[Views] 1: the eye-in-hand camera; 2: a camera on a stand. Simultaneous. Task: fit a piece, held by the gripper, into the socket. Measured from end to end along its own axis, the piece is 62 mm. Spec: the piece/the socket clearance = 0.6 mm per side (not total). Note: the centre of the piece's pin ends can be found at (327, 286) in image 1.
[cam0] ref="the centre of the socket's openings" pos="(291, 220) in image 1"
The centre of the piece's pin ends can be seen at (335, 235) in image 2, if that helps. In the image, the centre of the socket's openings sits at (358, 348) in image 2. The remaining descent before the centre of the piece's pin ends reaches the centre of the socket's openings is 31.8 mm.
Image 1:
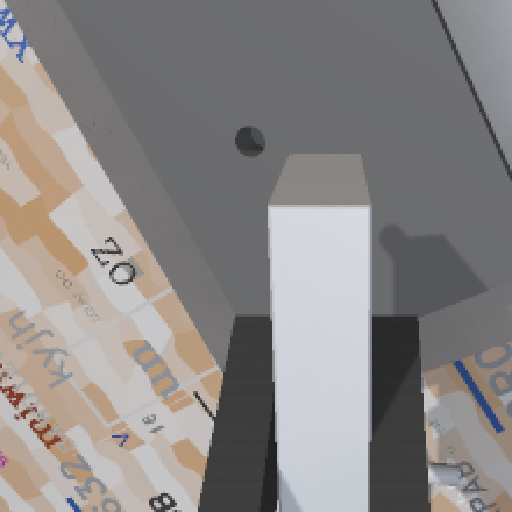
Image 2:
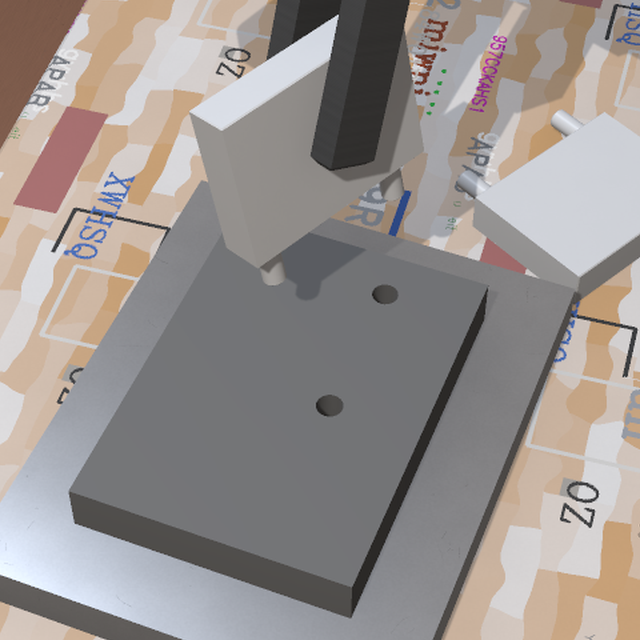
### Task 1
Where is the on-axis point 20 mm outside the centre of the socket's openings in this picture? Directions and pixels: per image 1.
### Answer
(270, 243)
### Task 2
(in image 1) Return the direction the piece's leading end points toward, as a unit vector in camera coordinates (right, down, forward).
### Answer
[-0.05, -0.28, 0.96]
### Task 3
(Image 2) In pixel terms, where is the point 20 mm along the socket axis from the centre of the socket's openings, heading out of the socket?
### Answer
(359, 304)
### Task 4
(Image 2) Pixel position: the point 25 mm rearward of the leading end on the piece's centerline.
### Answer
(320, 168)
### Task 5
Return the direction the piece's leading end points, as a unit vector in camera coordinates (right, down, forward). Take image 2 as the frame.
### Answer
[0.16, 0.70, 0.69]
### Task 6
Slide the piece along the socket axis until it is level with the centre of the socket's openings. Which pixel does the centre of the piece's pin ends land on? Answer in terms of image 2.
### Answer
(333, 308)
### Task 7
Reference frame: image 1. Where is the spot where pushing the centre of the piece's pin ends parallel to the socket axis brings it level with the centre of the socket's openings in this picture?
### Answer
(353, 241)
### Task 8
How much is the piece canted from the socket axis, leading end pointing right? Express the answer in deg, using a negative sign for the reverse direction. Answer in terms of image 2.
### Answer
10
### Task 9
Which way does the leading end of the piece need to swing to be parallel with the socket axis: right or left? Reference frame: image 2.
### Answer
left
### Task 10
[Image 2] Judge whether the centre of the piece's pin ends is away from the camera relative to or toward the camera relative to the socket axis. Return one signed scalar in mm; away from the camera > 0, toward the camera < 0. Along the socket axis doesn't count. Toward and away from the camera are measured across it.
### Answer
15.5
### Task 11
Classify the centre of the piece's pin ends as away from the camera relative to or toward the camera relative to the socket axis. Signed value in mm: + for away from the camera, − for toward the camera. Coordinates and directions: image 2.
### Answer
15.5
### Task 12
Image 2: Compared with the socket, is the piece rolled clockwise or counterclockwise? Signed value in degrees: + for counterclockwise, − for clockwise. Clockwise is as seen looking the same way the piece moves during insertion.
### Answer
-26
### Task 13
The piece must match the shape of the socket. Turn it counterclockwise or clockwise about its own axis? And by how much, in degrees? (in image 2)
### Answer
26° counterclockwise
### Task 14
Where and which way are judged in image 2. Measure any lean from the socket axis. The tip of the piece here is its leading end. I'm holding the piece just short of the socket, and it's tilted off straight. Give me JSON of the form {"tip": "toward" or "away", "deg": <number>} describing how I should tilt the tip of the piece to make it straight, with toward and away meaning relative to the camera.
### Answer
{"tip": "away", "deg": 6}
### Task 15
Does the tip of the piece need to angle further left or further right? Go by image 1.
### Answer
Further right
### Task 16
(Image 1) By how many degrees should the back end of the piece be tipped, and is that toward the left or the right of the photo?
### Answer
11°, toward the left.
